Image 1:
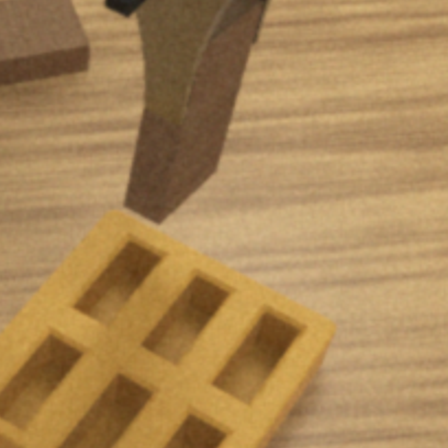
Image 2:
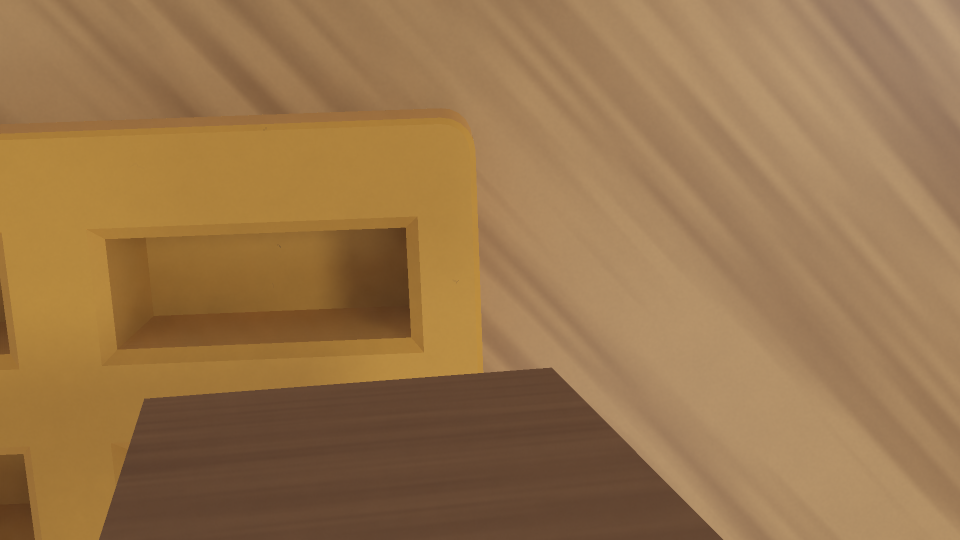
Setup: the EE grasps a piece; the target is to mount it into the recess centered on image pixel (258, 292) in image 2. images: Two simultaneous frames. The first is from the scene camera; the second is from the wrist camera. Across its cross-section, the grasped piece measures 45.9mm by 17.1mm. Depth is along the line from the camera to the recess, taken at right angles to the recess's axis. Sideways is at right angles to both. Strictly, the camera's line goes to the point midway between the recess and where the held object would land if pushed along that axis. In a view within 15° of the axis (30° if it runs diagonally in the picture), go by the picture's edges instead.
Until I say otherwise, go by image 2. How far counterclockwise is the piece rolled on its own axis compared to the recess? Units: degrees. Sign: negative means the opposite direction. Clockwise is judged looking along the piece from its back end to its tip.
-1

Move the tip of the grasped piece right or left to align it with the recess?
Left

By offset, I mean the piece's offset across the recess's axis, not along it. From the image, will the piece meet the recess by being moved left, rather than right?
Yes

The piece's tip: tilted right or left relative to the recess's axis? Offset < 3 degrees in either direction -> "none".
Left

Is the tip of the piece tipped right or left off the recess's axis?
Left

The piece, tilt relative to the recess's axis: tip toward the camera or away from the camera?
Away

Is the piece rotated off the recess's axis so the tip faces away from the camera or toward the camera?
Away
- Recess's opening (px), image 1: (118, 279)
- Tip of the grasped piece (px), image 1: (170, 189)
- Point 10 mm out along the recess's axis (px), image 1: (120, 265)
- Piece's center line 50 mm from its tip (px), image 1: (196, 83)
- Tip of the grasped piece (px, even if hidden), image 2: (358, 452)
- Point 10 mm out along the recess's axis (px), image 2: (246, 307)
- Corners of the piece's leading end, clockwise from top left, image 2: (151, 402), (544, 372), (545, 497), (162, 536)
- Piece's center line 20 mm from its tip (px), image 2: (378, 524)
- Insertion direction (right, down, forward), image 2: [-0.03, -0.21, 0.98]
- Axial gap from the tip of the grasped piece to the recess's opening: 45.7 mm
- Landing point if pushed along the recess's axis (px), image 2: (382, 342)
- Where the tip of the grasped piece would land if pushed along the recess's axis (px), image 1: (158, 261)

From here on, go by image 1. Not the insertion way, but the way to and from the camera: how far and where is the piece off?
13.1 mm too far from the camera

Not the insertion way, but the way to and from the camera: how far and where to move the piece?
13.1 mm closer to the camera
